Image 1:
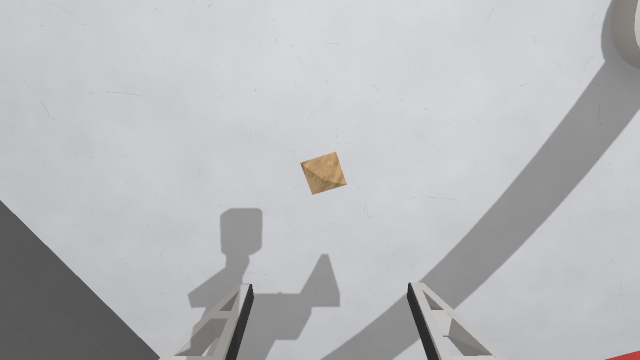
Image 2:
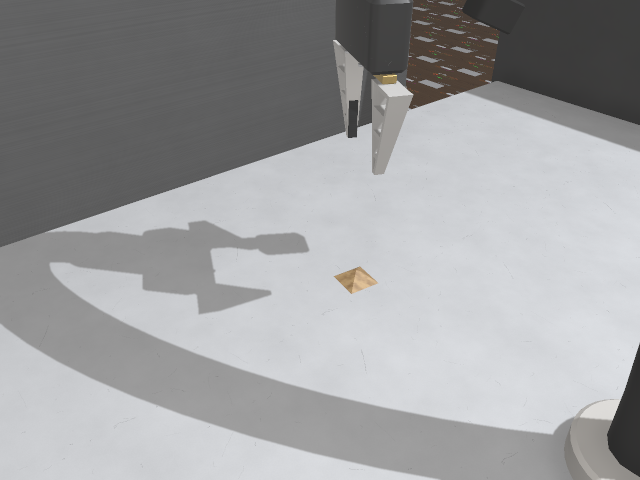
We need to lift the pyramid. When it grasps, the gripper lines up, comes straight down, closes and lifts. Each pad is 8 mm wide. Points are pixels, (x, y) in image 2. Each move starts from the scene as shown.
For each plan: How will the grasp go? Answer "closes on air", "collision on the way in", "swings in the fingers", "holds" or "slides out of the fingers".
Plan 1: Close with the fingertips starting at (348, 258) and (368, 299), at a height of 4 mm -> slides out of the fingers
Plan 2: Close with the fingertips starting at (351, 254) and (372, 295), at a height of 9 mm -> slides out of the fingers
